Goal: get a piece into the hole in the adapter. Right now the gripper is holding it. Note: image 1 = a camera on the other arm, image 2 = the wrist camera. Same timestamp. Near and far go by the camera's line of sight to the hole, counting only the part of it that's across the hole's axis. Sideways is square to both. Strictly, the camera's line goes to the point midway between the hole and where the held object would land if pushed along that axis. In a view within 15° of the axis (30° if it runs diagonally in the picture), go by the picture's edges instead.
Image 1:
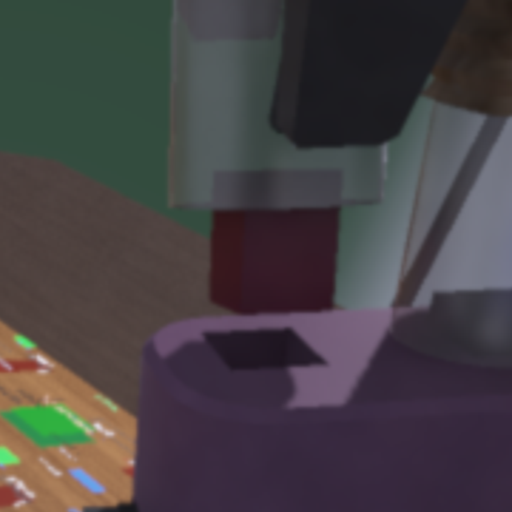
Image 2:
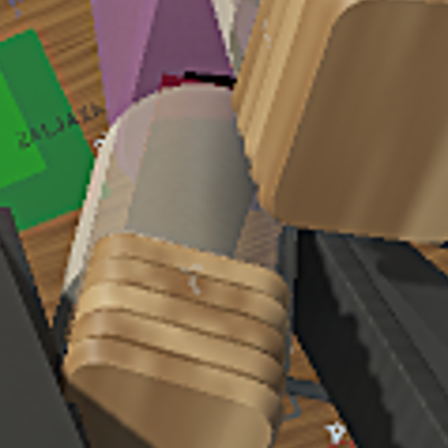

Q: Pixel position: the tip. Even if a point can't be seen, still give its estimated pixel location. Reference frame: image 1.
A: (268, 307)

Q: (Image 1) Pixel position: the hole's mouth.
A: (262, 348)

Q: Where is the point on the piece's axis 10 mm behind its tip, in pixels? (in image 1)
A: (274, 198)

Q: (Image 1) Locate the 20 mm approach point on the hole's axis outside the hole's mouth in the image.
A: (291, 127)

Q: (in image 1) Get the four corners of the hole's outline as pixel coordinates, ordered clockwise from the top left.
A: (199, 332), (290, 327), (330, 365), (231, 370)

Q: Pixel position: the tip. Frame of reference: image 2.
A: (203, 123)

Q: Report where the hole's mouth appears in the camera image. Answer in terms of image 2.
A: (224, 118)

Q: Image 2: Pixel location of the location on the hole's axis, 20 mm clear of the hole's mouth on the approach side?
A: (263, 261)

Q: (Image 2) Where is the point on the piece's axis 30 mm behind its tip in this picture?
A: (167, 341)

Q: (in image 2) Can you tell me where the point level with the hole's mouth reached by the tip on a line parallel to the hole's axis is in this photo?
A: (198, 104)

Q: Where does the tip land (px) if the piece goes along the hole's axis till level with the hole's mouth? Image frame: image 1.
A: (264, 336)

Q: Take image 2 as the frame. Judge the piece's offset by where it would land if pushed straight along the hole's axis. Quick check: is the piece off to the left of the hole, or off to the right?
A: It's off to the left.

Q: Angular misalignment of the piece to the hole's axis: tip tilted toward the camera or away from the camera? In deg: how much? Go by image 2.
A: Away, 5°

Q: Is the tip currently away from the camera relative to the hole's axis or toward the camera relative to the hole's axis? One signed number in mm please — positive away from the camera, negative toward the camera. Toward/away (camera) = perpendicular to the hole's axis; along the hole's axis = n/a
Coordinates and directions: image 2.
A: -2

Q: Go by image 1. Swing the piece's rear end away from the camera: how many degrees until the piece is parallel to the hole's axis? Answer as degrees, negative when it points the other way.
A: -12
